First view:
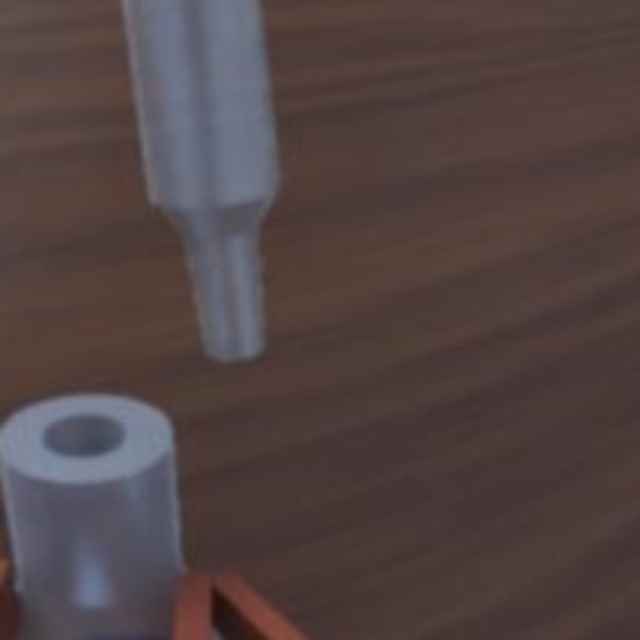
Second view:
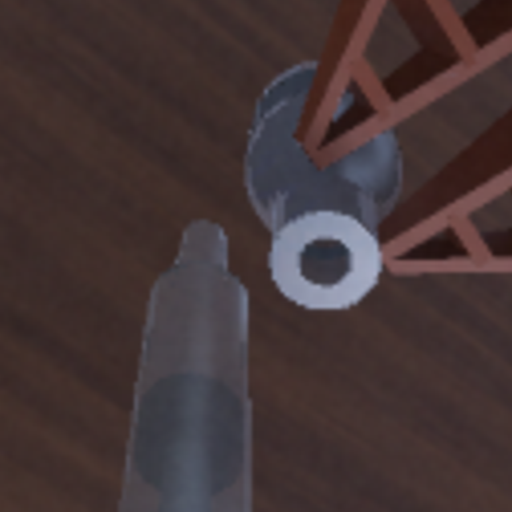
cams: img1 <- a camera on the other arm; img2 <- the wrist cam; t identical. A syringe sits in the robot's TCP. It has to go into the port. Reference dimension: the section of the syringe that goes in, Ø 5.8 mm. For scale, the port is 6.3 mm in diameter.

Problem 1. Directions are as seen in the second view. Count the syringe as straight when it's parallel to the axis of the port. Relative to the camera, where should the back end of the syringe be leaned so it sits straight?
Toward the camera
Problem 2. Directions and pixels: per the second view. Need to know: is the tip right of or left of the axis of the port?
Left
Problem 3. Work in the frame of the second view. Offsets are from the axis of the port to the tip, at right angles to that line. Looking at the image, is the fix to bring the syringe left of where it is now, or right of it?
The fix is to bring it right.
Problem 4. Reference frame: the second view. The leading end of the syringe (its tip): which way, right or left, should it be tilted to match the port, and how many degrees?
Right, 4°
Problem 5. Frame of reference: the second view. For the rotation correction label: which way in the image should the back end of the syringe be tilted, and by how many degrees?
Left, 4°
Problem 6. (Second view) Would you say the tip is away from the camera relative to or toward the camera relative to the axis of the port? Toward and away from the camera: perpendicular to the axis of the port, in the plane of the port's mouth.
Toward
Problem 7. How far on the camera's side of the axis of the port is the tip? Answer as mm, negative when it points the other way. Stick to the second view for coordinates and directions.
3
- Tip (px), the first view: [235, 348]
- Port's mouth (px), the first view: [84, 434]
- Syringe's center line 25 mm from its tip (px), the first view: [195, 35]
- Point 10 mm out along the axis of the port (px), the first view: [72, 308]
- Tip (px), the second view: [204, 238]
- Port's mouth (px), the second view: [325, 262]
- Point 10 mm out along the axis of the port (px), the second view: [325, 304]
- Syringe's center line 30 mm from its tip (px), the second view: [191, 409]
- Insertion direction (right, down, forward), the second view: [-0.01, -0.29, 0.96]
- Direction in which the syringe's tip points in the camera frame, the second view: [-0.07, -0.37, 0.93]
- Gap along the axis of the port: 3 mm
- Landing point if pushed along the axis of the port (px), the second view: [206, 227]
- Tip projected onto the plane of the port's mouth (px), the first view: [236, 379]
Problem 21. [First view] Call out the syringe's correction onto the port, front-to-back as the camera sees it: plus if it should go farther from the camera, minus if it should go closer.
-8 mm
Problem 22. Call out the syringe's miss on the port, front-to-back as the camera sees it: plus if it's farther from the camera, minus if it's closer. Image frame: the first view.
+8 mm
